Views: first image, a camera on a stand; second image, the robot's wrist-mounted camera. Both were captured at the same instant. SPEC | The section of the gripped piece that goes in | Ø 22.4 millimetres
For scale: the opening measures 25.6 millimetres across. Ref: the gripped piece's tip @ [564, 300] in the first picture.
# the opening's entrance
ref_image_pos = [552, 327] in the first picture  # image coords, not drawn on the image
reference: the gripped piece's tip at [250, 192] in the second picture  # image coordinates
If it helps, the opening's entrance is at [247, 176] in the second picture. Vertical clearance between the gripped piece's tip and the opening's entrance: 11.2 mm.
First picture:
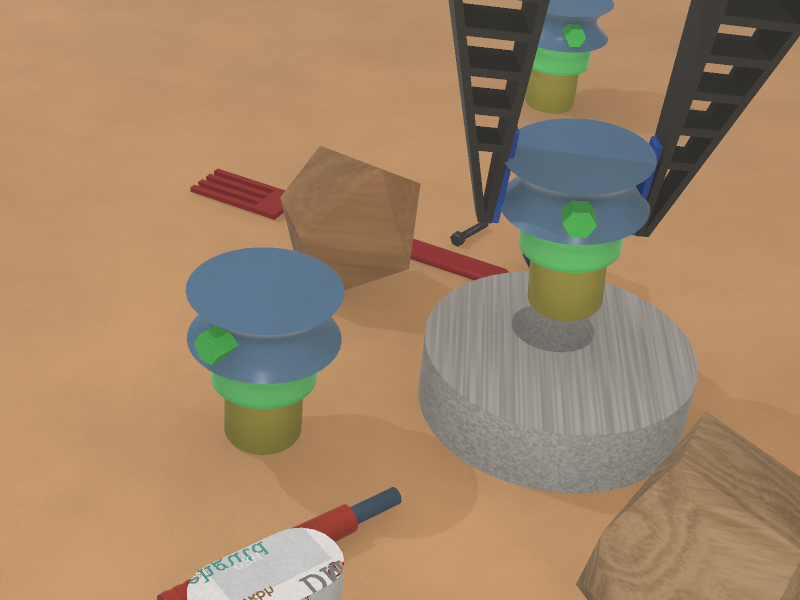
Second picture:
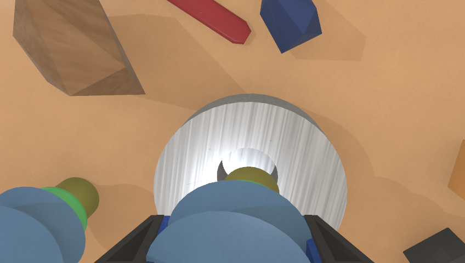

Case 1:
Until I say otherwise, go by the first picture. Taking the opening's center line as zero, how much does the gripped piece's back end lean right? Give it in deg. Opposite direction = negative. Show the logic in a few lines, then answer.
Tip at [564, 300]
30 mm back along its center line: [572, 215]
If it were straight, that would be at [580, 213]
The difference has a component of 7.2 px left
At about 3.52 px/mm, that's 7.2 / 3.52 = 2.0 mm
Its back end leans asin(2.0 / 30) = 4° that way, so its tip points right
Final answer: -4
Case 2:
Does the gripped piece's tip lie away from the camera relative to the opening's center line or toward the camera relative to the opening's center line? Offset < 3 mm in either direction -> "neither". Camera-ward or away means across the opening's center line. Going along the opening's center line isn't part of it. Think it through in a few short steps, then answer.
The first picture: tip at [564, 300], opening at [552, 327]
The second picture: tip at [250, 192], opening at [247, 176]
Let g be the gap along the axis, d the offset away from the first picture's camera, and s the offset to the right in the first picture
s ≈ 2.0 mm
In the first picture it looks 8.7 mm out along the axis: 0.83 g + 0.56 d = 8.7
In the second picture it looks 5.7 mm out along the axis: 0.4 g - 0.9 d + 0.2 s = 5.7
Solving: g = 11.1 mm, d = -0.9 mm
Final answer: neither
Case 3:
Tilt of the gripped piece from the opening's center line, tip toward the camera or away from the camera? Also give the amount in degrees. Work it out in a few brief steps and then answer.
If it were straight, the gripped piece would be seen about 57° from end-on
It's seen about 54° from end-on
Its back end leans 57 - 54 = 3° toward the camera, so its tip points away from the camera
Final answer: Away, 3°
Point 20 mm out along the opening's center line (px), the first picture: [562, 272]
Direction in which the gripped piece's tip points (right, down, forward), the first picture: [0.00, 0.81, 0.59]
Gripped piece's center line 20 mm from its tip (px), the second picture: [243, 220]
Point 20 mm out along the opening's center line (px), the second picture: [245, 199]
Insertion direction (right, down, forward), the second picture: [0.08, -0.28, 0.96]
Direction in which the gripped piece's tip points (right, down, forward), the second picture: [0.16, -0.31, 0.94]
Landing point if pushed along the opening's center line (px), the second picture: [251, 180]
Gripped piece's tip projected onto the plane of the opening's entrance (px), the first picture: [559, 330]
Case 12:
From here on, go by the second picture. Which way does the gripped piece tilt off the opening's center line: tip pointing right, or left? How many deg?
Right, 5°
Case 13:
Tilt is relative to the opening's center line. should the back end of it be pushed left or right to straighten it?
right
